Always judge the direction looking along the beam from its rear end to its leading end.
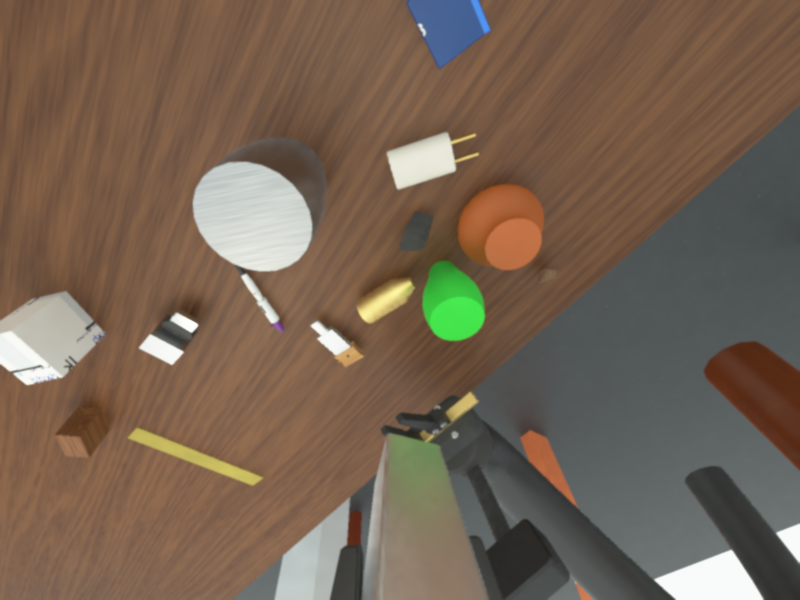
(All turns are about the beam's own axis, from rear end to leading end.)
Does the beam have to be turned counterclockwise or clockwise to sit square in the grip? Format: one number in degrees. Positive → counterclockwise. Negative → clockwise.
+18

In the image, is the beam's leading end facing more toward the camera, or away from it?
Away
